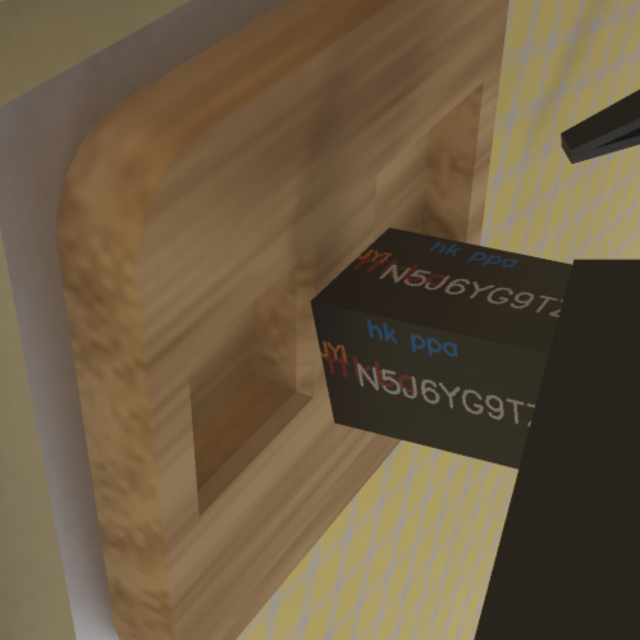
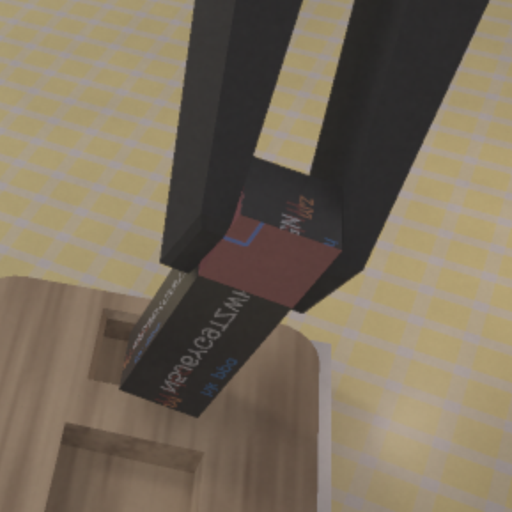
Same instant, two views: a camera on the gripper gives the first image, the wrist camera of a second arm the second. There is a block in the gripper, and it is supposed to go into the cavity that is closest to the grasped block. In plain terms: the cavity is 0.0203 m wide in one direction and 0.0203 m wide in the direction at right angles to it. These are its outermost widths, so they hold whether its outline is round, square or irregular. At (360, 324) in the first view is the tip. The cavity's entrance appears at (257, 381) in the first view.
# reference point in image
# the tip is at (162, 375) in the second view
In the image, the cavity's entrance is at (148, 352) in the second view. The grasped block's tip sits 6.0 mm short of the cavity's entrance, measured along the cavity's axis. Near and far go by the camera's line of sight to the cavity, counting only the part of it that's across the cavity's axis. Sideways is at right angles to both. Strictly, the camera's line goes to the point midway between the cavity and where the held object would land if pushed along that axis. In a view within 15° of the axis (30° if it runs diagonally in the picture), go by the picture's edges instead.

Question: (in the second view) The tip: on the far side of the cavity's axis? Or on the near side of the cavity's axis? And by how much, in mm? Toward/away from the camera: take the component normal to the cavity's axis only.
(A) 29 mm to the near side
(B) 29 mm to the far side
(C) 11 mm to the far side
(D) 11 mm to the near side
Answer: D

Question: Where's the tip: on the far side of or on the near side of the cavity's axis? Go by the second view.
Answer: Near side

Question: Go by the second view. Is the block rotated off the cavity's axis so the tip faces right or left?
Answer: Left
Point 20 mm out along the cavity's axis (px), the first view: (415, 447)
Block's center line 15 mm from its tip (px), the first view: (475, 350)
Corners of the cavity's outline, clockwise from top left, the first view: (197, 363), (308, 264), (306, 395), (206, 499)
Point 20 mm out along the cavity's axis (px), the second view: (172, 283)
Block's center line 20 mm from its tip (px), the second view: (211, 309)
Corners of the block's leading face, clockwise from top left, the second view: (129, 333), (204, 360), (197, 418), (118, 390)
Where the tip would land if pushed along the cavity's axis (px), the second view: (155, 394)
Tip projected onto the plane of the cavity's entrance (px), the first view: (316, 306)

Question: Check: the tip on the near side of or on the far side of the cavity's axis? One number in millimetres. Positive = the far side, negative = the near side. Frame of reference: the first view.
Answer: 6

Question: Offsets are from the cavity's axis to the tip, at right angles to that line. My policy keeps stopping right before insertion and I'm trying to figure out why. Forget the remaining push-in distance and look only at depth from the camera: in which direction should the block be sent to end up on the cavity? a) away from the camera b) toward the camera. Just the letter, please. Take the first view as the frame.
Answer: b
